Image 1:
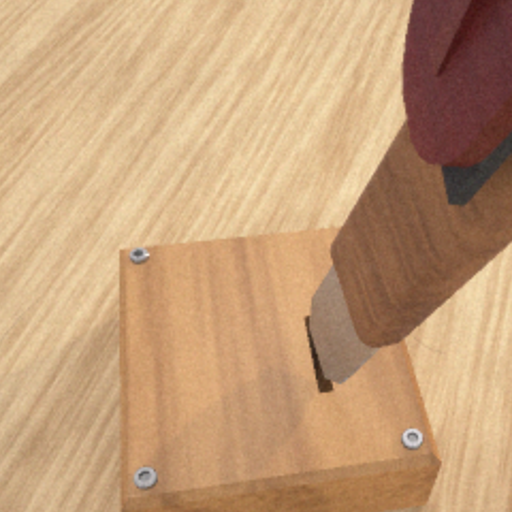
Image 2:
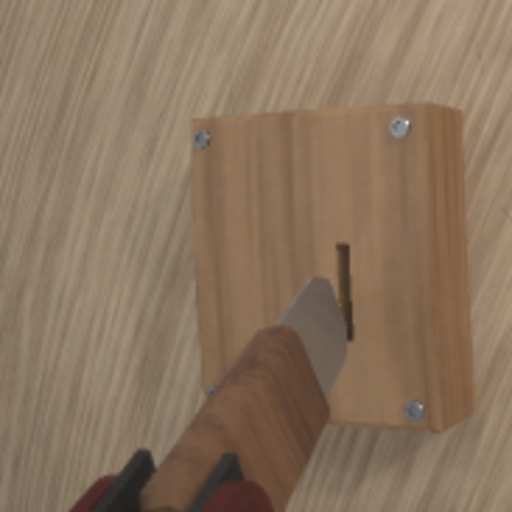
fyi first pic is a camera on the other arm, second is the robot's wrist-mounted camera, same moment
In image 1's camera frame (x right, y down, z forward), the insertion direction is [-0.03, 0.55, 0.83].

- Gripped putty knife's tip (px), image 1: [317, 351]
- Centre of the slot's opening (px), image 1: [318, 352]
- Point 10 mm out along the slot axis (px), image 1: [318, 325]
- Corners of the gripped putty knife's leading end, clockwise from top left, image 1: [308, 326], [311, 326], [327, 377], [324, 377]
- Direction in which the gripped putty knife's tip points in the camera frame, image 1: [-0.29, 0.28, 0.92]
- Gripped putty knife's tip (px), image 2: [336, 303]
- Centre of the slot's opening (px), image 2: [344, 293]
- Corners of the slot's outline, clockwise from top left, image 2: [336, 244], [348, 243], [354, 342], [341, 341]
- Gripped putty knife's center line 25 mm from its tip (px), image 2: [305, 355]
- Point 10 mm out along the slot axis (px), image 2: [323, 297]
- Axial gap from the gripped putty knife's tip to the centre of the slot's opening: 3.2 mm
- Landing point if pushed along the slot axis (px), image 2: [343, 302]
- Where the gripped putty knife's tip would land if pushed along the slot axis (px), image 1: [317, 359]

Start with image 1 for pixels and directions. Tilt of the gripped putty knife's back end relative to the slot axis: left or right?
Right

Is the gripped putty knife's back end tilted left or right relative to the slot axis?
Right

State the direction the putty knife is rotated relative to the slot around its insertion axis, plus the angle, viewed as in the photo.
counterclockwise, 10°

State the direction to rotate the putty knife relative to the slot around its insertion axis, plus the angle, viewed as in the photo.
clockwise, 10°

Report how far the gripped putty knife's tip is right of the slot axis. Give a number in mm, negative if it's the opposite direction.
-0.1

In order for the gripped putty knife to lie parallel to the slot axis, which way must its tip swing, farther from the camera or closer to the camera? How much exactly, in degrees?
16° closer

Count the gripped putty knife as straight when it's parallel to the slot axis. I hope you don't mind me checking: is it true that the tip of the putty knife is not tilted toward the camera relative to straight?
Yes

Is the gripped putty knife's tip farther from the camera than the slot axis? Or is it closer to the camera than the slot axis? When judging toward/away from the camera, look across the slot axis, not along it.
Closer

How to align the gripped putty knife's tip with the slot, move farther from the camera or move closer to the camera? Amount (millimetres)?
2.1 mm farther

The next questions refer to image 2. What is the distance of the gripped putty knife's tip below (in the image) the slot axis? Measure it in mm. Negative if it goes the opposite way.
1.9
